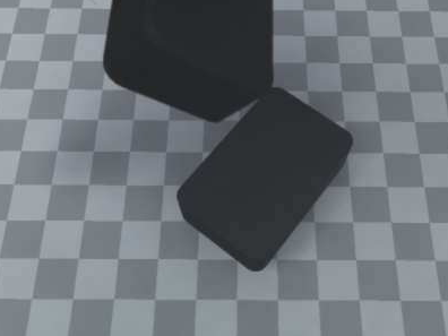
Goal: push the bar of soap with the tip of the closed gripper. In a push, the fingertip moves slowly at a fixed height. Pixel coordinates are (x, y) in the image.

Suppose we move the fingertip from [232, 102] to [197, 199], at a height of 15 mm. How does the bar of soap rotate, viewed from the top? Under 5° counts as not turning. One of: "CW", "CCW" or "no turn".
CCW
